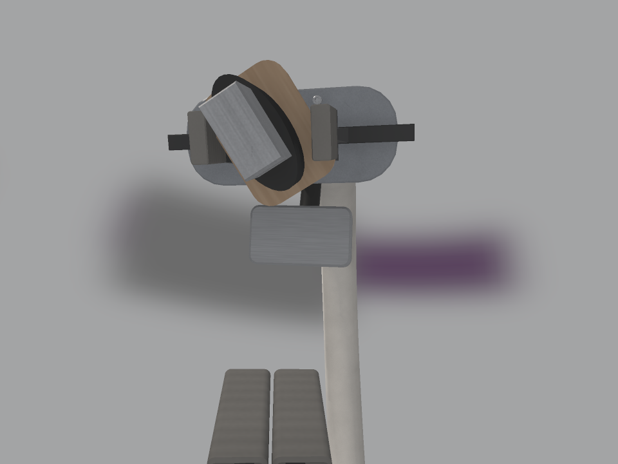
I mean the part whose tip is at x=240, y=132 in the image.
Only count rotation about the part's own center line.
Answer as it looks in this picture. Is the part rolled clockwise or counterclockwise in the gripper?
counterclockwise
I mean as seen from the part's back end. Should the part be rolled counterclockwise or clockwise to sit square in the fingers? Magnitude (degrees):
30° counterclockwise
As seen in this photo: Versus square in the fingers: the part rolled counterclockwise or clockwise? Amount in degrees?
30° counterclockwise
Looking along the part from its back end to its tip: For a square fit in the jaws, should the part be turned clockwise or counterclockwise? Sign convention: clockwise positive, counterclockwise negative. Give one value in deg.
-30
